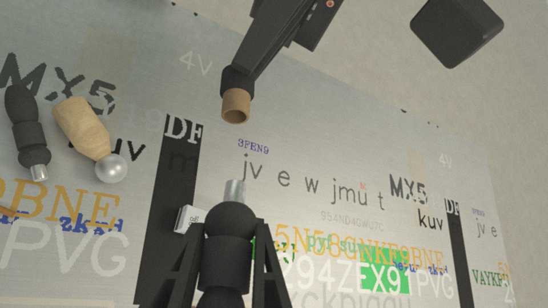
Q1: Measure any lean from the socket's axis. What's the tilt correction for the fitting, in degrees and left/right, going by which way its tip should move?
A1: 3° left
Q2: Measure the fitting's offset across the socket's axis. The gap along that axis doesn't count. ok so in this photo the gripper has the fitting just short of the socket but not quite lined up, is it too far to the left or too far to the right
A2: too far to the right
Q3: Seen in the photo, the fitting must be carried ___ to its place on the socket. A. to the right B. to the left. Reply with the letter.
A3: B
